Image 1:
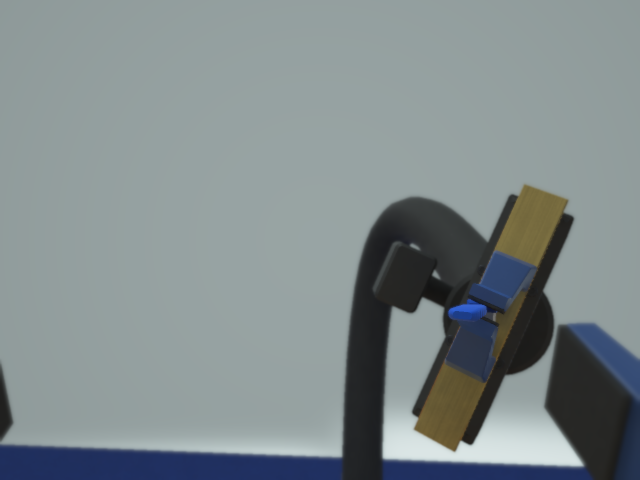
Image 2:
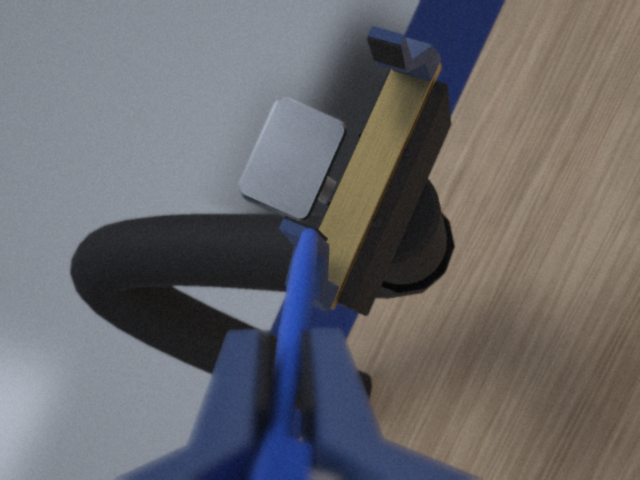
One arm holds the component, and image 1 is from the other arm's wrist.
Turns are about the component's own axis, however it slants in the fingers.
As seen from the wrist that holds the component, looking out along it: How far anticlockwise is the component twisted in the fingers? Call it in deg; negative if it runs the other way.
-19
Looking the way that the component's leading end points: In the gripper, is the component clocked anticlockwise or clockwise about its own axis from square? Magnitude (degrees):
19° clockwise
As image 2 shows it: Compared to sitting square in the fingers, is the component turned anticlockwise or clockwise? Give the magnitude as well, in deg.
19° clockwise
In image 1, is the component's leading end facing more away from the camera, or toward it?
toward
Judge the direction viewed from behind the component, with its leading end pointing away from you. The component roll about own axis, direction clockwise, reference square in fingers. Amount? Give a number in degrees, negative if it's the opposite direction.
+19
